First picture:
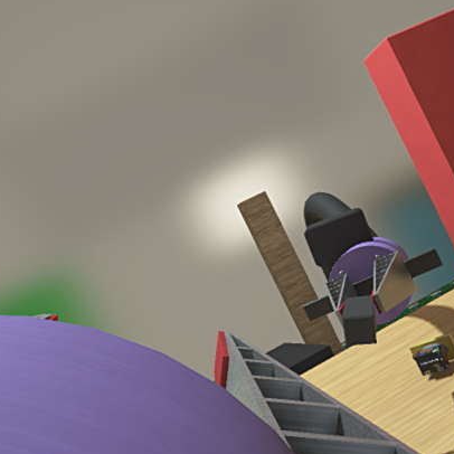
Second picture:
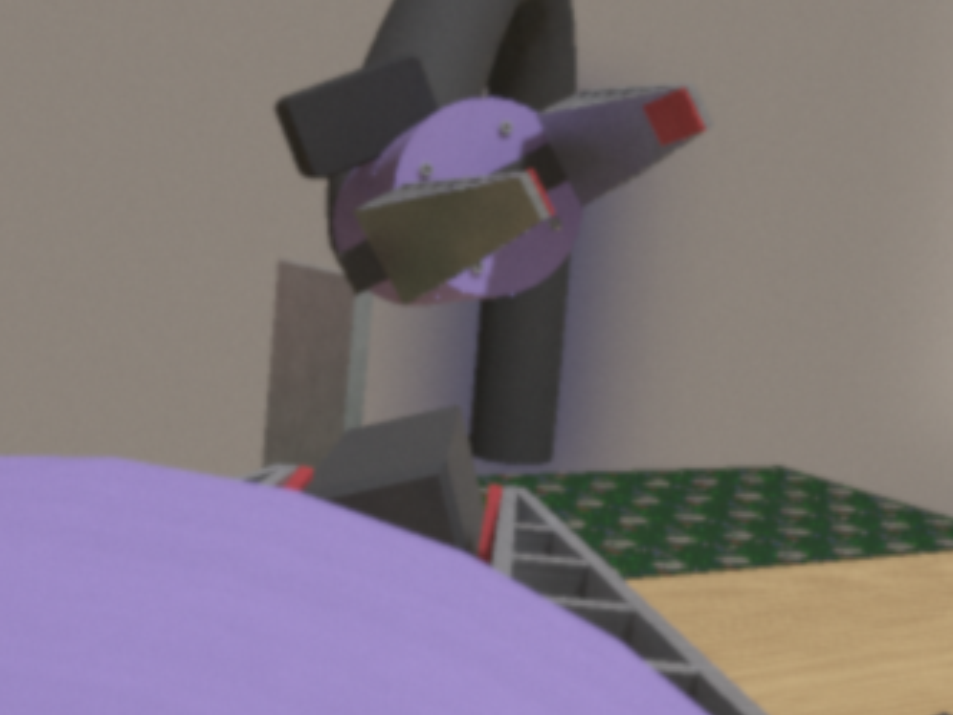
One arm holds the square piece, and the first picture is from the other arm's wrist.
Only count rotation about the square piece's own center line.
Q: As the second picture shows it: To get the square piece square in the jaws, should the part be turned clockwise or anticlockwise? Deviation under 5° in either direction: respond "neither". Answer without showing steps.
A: Clockwise
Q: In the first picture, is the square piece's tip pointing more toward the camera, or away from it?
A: Toward
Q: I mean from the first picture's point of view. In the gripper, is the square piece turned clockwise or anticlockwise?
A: Clockwise
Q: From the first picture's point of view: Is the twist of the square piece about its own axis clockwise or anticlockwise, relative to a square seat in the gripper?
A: Clockwise
